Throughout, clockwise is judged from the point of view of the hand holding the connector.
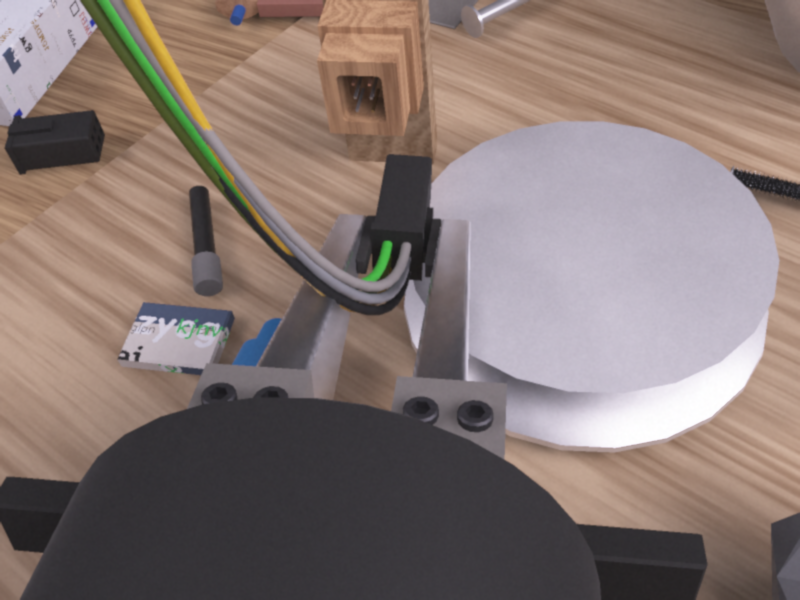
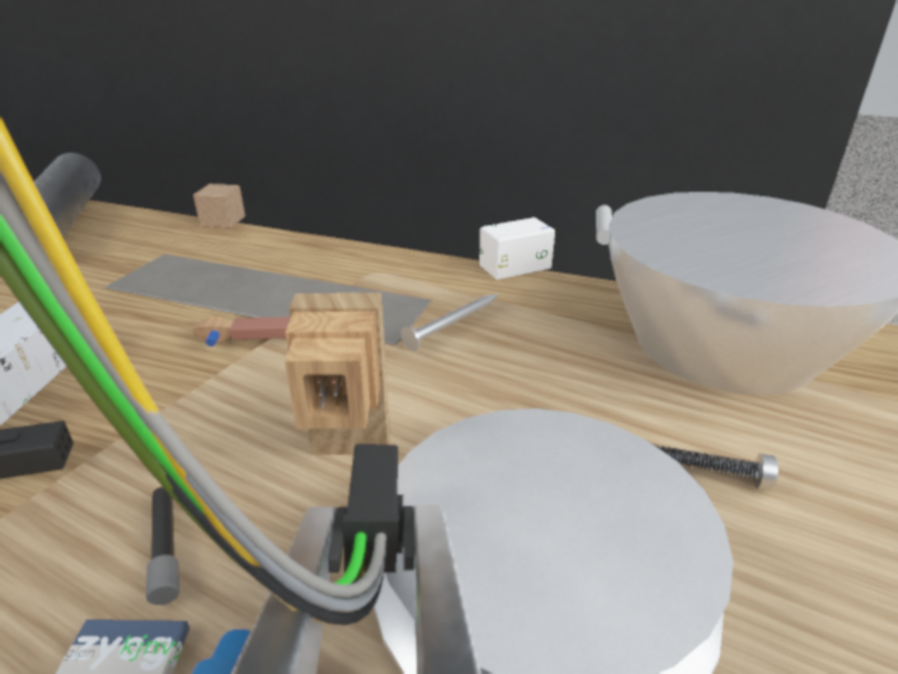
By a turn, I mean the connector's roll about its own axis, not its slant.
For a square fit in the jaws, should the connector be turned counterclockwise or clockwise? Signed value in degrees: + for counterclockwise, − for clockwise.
2
